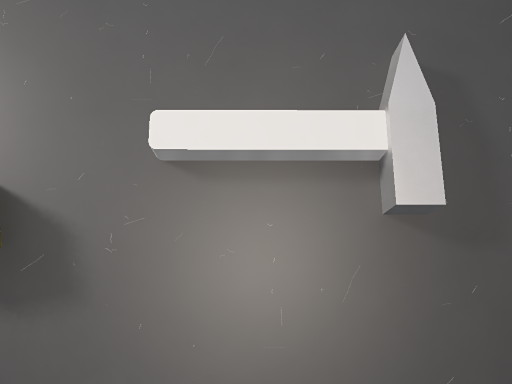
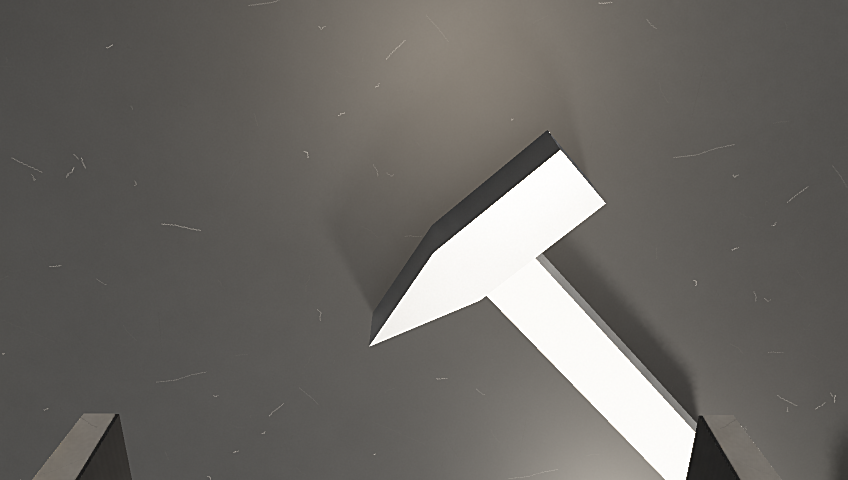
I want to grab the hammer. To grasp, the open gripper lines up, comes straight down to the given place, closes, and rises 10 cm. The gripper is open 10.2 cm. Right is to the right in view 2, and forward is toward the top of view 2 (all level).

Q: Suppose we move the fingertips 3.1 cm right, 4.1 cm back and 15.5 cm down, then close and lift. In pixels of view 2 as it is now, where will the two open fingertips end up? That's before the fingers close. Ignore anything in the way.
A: (364, 271) and (616, 273)

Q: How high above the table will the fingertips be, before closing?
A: 3.2 cm

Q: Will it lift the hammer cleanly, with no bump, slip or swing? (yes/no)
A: no
